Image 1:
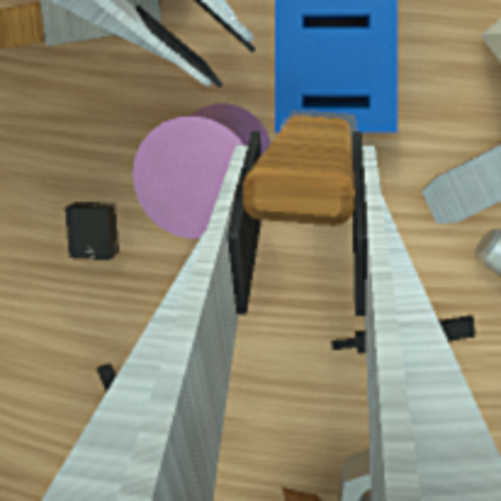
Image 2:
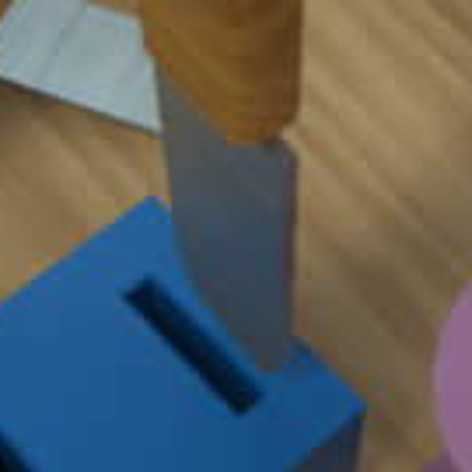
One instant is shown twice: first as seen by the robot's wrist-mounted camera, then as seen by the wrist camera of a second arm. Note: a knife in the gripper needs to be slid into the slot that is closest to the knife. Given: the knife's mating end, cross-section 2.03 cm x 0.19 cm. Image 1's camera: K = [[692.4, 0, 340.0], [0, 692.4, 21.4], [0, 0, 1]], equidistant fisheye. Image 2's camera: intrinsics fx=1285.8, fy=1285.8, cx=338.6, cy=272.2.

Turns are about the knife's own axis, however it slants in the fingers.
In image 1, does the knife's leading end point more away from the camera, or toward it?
Away
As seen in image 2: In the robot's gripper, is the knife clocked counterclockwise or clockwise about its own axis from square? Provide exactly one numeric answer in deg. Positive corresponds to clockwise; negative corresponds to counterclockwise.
4
